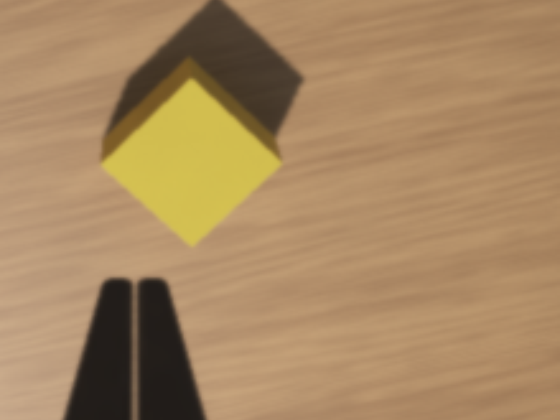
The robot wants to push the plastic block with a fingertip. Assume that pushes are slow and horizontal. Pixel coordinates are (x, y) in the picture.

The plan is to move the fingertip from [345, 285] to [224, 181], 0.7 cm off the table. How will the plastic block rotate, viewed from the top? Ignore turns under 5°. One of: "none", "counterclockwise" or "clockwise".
none
